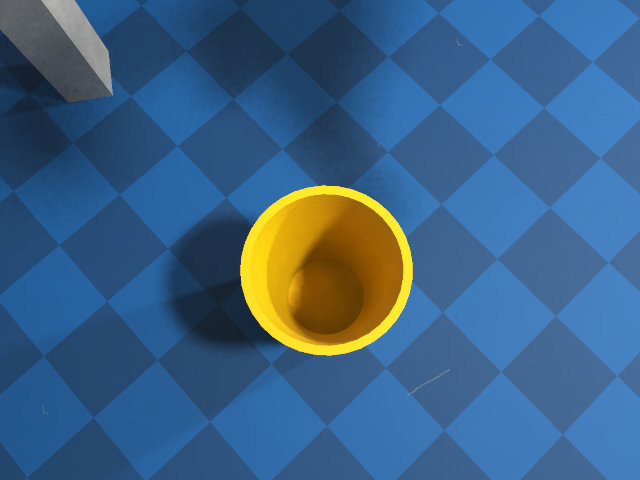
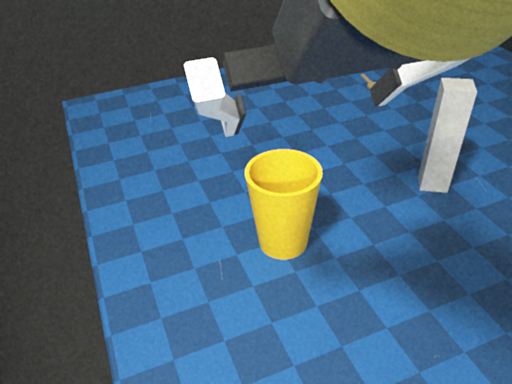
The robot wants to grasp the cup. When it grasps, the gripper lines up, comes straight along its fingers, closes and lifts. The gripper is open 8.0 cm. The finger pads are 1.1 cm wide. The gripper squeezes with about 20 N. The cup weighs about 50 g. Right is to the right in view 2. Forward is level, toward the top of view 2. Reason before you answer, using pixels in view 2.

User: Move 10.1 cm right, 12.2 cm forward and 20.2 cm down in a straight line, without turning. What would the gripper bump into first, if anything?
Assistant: Path of the gripper's tip: [305, 111] to [388, 221]
Height above the table: 19.6 cm to -0.5 cm
After 24.6 cm, a finger hits the table at [426, 214].
Answer: The table
